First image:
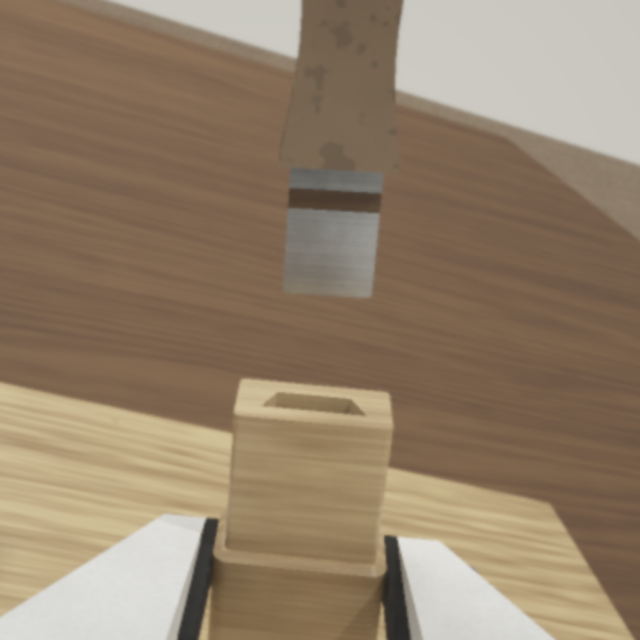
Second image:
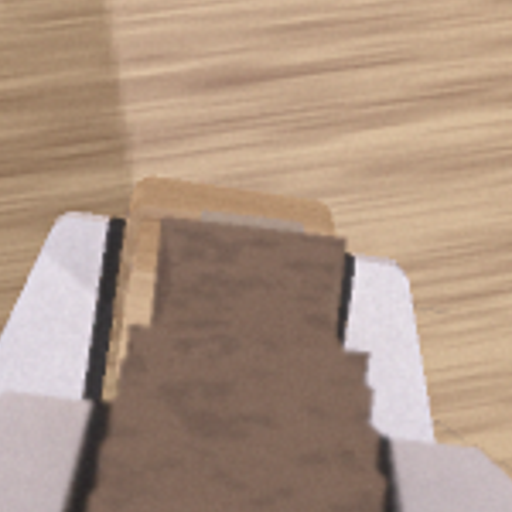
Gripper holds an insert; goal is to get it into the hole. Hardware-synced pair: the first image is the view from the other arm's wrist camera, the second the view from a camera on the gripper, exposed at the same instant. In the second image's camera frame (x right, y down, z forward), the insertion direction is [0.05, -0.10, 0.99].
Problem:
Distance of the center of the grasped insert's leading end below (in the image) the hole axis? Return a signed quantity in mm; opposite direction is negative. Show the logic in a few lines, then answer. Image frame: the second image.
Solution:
Leading end at [249, 235], hole at [224, 339]
Gap along the axis ≈ 11.2 mm
Pushed straight in, it lands at [249, 207]
Its miss has a component of 132.1 px toward the top of the picture
Scale that way ≈ 9.87 px/mm
Offset = 132.1 / 9.87 = 13.4 mm
Answer: -13.4

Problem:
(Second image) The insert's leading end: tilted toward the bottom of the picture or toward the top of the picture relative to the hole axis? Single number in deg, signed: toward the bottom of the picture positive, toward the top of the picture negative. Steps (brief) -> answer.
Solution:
Leading end at [249, 235]
50 mm back along its center line: [238, 428]
If it were straight, that would be at [253, 408]
The difference has a component of 20.6 px toward the bottom of the picture
At about 13.83 px/mm, that's 20.6 / 13.83 = 1.5 mm
Its back end leans asin(1.5 / 50) = 2° that way, so its leading end points toward the top of the picture
Answer: -2

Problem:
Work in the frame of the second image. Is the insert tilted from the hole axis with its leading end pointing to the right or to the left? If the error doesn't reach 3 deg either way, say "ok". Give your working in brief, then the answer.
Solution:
Leading end at [249, 235]
50 mm back along its center line: [238, 428]
If it were straight, that would be at [253, 408]
The difference has a component of 14.8 px to the left
At about 14.26 px/mm, that's 14.8 / 14.26 = 1.0 mm
Its back end leans asin(1.0 / 50) = 1° that way, so its leading end points to the right
Answer: ok

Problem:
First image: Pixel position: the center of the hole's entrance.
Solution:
[314, 403]

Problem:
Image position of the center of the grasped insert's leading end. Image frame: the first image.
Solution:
[326, 290]

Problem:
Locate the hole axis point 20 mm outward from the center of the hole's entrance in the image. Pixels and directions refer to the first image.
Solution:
[328, 259]

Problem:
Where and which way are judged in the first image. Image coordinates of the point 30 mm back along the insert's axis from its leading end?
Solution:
[343, 77]

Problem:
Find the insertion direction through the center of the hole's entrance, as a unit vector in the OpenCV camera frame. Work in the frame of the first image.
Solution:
[-0.07, 0.94, 0.33]

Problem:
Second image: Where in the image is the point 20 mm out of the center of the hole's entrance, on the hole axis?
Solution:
[222, 404]

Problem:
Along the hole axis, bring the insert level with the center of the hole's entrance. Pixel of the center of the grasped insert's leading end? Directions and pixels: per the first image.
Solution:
[319, 363]

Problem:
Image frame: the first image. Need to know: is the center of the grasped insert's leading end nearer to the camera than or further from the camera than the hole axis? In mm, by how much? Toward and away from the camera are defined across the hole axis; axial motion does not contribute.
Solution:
further, 13.6 mm

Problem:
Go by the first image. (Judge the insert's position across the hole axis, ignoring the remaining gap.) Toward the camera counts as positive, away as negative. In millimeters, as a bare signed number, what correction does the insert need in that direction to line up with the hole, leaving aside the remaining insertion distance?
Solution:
13.6
